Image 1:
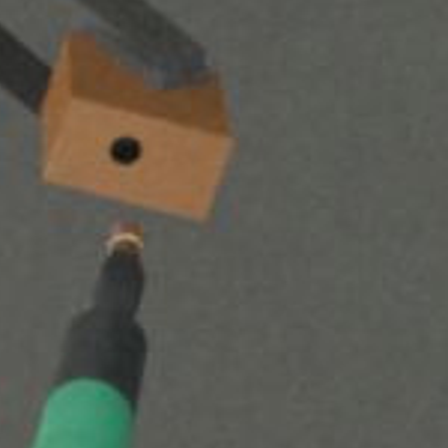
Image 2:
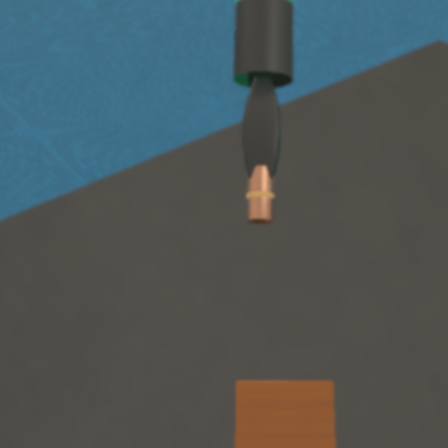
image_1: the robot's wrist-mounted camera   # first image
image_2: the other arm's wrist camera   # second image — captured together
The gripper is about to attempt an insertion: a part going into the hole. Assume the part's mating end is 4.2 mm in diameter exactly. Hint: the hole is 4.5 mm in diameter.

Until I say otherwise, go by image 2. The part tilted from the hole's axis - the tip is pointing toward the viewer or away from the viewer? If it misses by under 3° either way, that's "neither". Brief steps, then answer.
Tip at (259, 221)
30 mm back along its center line: (263, 44)
If it were straight, that would be at (260, 57)
The difference has a component of 15.4 px toward the viewer
At about 2.96 px/mm, that's 15.4 / 2.96 = 5.2 mm
Its back end leans asin(5.2 / 30) = 10° that way, so its tip points away from the viewer
Answer: away
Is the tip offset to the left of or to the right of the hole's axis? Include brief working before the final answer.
Tip at (259, 221), hole at (278, 397)
Gap along the axis ≈ 26.2 mm
Pushed straight in, it lands at (259, 394)
Its miss has a component of 19.4 px to the left
Scale that way ≈ 6.92 px/mm
Offset = 19.4 / 6.92 = 2.8 mm
Answer: left
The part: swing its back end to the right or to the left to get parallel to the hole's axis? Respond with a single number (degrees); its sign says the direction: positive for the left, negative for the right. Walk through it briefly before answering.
Tip at (259, 221)
30 mm back along its center line: (263, 44)
If it were straight, that would be at (260, 57)
The difference has a component of 3.3 px to the right
At about 5.83 px/mm, that's 3.3 / 5.83 = 0.6 mm
Its back end leans asin(0.6 / 30) = 1° that way, so its tip points to the left
Answer: 1
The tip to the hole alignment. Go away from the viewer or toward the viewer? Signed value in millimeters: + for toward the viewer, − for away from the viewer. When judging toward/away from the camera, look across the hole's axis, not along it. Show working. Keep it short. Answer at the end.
Image 2: tip at (259, 221), hole at (278, 397)
Image 1: tip at (129, 235), hole at (125, 150)
Let g be the gap along the axis, d the offset away from image 2's camera, and s the offset to the right in image 2
s ≈ -2.8 mm
In image 2 it looks 26.0 mm out along the axis: 0.98 g - 0.22 d = 26.0
In image 1 it looks -0.7 mm across the axis (right is positive): 0.93 d - 0.37 s = -0.7
Solving: g = 26.1 mm, d = -1.9 mm
Answer: -1.9
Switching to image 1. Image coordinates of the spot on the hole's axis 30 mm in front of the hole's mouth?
(139, 275)
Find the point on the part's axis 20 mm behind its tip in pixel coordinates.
(109, 327)
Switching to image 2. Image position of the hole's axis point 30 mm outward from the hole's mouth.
(277, 203)
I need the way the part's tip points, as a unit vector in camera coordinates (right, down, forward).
[-0.02, 0.91, -0.41]
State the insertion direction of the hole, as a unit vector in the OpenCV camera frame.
[0.00, 0.83, -0.56]
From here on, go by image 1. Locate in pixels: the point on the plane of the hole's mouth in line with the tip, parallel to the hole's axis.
(118, 130)
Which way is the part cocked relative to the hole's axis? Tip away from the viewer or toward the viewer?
away
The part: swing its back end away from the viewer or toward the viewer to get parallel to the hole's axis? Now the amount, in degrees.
3° away
